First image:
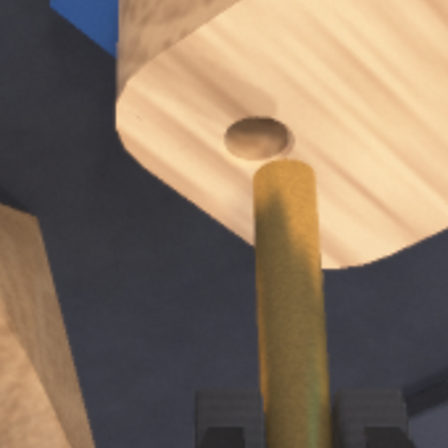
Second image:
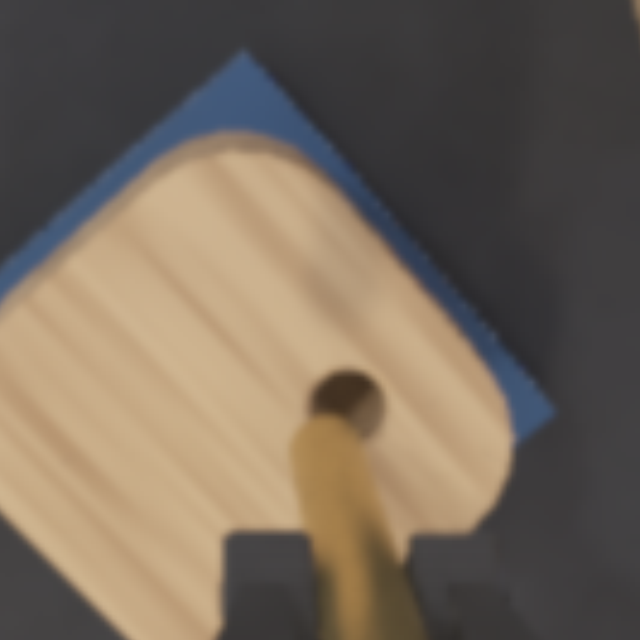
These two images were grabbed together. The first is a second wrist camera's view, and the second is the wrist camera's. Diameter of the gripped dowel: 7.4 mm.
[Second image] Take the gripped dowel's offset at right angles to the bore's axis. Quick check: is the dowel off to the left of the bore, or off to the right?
It's off to the left.
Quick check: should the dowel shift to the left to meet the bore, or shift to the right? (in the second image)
It should shift to the right.
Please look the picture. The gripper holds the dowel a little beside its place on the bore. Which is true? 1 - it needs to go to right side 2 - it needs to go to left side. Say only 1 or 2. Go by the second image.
1
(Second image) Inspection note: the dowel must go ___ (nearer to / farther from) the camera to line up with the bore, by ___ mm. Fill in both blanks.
Nearer to, 1.4 mm
